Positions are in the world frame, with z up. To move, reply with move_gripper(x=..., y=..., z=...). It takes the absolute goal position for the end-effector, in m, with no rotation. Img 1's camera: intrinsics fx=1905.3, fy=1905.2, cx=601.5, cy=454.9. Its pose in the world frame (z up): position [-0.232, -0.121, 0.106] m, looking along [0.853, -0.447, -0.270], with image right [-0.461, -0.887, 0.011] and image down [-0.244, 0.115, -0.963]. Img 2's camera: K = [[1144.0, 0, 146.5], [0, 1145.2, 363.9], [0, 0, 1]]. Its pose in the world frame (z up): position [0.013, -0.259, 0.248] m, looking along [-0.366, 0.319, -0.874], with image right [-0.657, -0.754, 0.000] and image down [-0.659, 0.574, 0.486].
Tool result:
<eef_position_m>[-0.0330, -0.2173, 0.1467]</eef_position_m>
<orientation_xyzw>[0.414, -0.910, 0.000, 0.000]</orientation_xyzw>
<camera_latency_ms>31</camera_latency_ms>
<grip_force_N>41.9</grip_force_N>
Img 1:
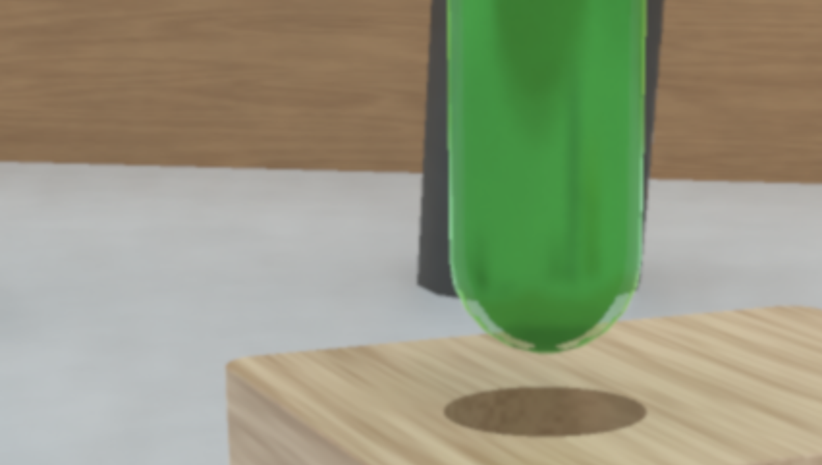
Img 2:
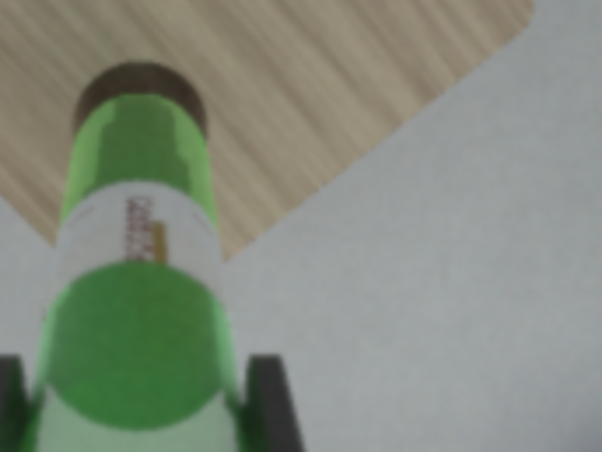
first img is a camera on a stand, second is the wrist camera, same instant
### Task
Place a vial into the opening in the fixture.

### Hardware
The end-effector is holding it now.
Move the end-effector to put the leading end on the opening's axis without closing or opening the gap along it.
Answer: move_gripper(x=-0.0330, y=-0.2173, z=0.1467)
